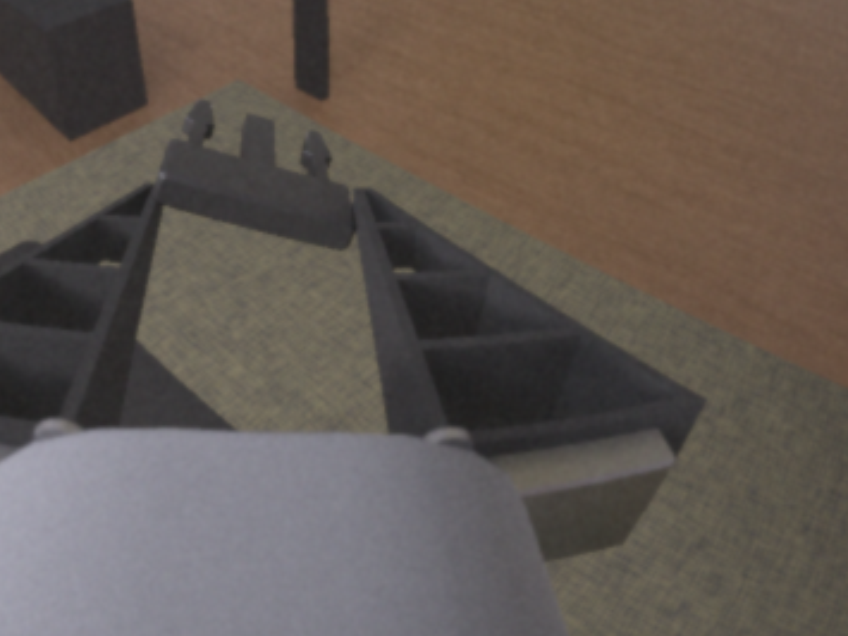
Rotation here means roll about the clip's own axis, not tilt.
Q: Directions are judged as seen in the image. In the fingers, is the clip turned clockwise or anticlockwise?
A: Clockwise

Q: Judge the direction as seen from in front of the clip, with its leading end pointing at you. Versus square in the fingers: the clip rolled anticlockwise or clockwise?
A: Anticlockwise

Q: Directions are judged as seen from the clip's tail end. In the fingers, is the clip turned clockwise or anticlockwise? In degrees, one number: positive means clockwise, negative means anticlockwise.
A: 15
